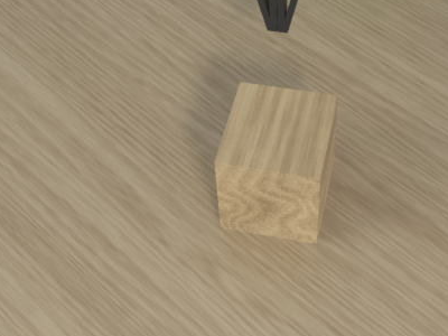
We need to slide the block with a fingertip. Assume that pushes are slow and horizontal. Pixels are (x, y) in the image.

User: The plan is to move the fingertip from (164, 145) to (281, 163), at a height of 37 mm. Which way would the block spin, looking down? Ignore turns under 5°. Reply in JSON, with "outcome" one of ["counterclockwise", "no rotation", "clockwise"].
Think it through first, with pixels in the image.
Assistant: In the image, it goes mostly right.
The center of mass is at (278, 162). Projected to the push's height, it's at (278, 141).
The push's line passes below the center of mass.
Pushing right, below the center of mass, turns it counterclockwise.
Answer: {"outcome": "counterclockwise"}
